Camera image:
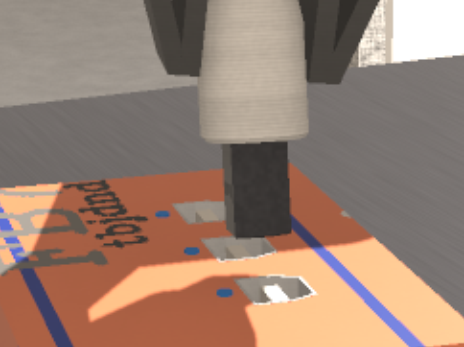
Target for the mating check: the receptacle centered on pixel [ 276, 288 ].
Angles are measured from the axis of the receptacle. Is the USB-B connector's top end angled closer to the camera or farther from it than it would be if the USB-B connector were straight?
It's angled farther from the camera.
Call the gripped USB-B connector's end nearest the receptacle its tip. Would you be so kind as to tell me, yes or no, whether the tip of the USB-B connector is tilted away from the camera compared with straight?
No
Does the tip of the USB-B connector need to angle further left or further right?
Further left
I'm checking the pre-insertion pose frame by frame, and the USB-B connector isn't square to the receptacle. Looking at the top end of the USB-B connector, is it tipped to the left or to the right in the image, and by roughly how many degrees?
To the left, about 3°
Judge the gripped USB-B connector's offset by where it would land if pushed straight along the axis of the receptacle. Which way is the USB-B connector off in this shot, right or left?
It's off to the left.
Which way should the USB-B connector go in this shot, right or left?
It should go right.
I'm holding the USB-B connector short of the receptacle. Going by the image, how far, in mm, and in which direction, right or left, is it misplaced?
2 mm, left
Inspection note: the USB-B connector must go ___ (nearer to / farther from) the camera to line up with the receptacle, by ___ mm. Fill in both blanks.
Nearer to, 5 mm
